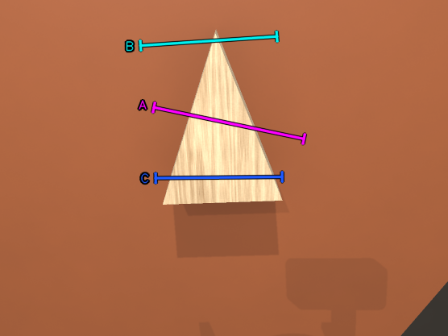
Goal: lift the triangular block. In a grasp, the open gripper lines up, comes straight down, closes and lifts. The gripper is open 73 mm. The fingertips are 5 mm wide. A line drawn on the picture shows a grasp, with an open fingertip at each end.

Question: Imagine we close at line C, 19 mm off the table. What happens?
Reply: It's held firmly, and lifts cleanly.
